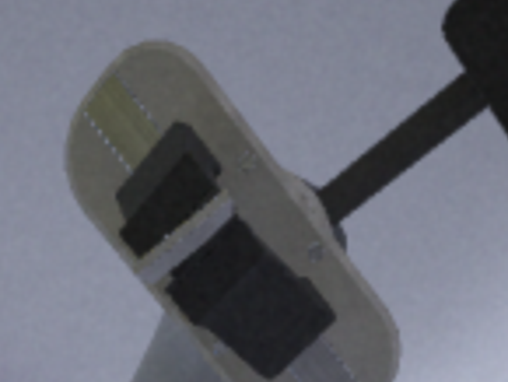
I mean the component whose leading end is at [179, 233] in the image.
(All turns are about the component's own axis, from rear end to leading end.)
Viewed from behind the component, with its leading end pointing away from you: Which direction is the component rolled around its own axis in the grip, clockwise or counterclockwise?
Counterclockwise

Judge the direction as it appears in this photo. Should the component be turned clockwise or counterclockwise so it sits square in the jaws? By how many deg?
Counterclockwise, 8.1 degrees

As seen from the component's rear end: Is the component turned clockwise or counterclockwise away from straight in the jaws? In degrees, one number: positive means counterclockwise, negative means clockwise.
+8.1
